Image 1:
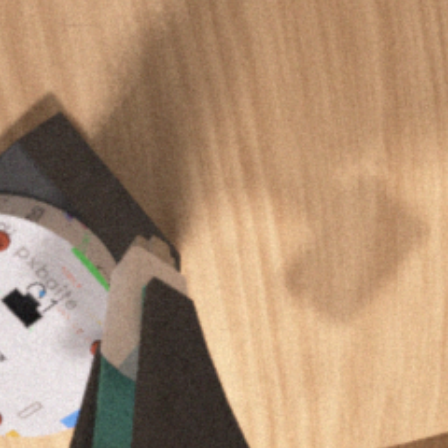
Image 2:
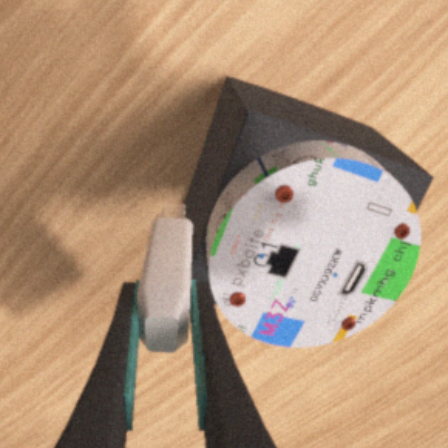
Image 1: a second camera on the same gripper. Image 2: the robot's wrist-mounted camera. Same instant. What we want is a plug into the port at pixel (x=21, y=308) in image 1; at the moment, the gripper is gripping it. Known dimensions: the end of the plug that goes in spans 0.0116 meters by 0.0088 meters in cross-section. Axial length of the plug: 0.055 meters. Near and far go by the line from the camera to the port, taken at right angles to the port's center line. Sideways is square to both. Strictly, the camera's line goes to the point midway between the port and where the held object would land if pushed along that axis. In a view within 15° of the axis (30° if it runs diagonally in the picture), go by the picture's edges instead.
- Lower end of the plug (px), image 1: [148, 255]
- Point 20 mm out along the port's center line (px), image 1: [3, 342]
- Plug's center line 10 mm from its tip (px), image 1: [149, 270]
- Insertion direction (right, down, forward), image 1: [0.05, -0.35, 0.93]
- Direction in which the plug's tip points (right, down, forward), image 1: [0.00, -0.34, 0.94]
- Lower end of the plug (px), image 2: [174, 220]
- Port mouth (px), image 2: [283, 261]
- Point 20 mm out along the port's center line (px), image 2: [295, 295]
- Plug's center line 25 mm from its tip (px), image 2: [169, 261]
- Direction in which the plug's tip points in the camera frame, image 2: [0.06, -0.46, 0.89]
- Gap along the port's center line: 6.4 mm
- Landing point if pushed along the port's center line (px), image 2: [174, 211]
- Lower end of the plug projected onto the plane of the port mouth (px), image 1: [149, 247]
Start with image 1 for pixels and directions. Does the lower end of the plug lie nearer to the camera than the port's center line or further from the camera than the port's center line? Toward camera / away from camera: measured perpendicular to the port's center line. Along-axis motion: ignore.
Nearer
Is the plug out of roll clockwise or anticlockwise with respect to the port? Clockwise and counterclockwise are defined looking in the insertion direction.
Anticlockwise
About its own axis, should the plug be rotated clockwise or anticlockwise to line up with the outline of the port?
Clockwise
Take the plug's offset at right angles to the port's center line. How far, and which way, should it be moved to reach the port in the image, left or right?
28.5 mm left
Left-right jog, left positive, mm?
28.5 mm
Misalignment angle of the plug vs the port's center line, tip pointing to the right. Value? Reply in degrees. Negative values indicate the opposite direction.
-2
